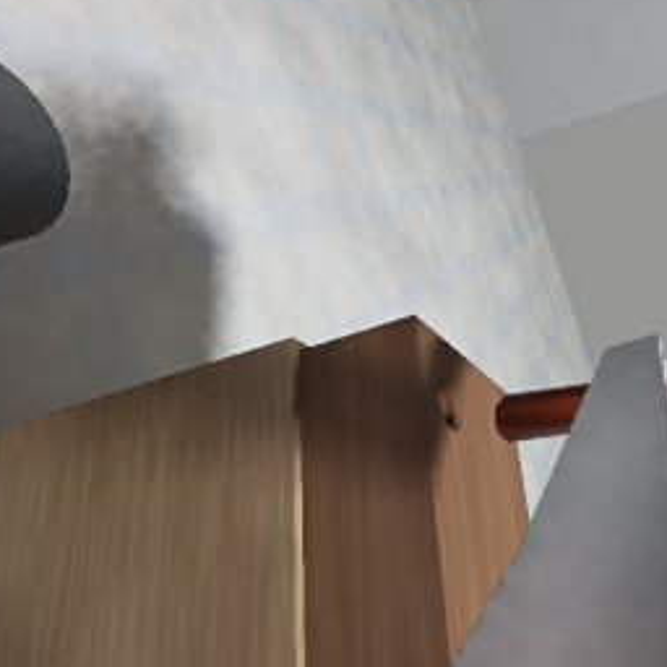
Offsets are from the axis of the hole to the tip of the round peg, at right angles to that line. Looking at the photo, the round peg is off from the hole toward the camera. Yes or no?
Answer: Yes

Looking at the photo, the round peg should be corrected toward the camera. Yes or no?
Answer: No

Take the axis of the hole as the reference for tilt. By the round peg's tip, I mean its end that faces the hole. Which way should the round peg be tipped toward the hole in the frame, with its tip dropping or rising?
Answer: dropping

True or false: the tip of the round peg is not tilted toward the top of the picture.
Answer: False

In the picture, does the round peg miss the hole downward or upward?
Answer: It misses downward in the picture.

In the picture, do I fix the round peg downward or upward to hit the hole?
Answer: Fix it upward in the picture.
